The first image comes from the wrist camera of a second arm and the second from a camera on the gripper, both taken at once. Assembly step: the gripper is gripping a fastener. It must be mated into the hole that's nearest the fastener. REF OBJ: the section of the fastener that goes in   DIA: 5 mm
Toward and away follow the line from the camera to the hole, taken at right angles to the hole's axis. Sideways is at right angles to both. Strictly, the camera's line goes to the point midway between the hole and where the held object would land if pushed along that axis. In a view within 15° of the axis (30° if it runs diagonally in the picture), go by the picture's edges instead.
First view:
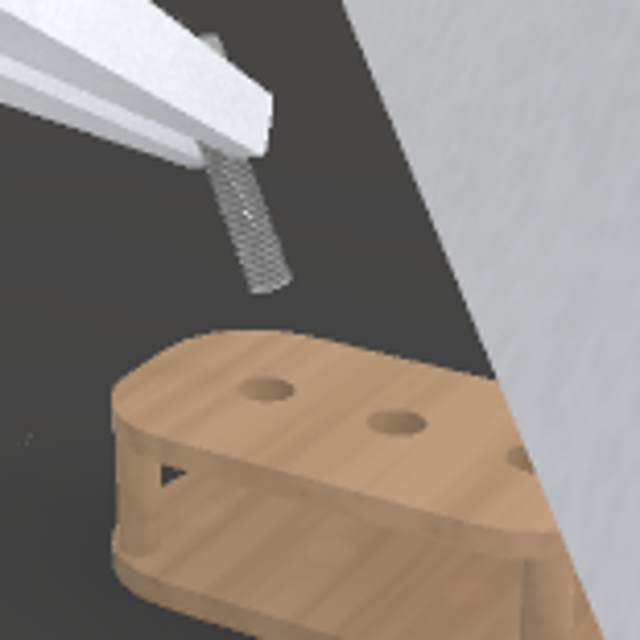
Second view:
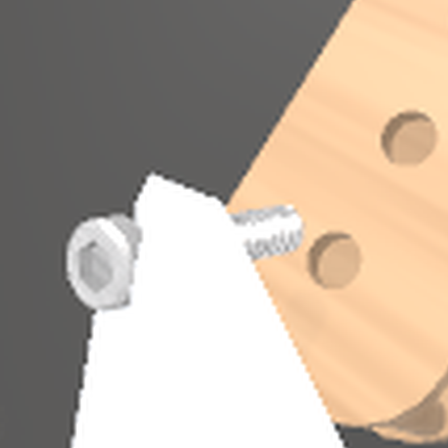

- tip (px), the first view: (271, 285)
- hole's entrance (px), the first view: (265, 389)
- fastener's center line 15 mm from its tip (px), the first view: (225, 159)
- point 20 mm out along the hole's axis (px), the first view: (268, 223)
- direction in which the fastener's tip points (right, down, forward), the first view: [0.36, 0.92, 0.15]
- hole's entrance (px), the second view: (333, 260)
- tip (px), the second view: (285, 228)
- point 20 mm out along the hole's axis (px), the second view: (252, 215)
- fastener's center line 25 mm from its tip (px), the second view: (122, 260)
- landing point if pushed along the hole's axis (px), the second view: (333, 256)
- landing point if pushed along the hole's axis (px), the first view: (270, 389)
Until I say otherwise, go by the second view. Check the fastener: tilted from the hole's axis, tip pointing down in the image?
no
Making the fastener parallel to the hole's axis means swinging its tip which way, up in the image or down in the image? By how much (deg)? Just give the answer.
down, 21.9°
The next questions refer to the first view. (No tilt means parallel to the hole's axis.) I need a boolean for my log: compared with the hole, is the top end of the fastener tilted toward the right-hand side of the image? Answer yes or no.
no
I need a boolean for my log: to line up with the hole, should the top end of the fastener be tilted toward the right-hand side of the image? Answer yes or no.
yes
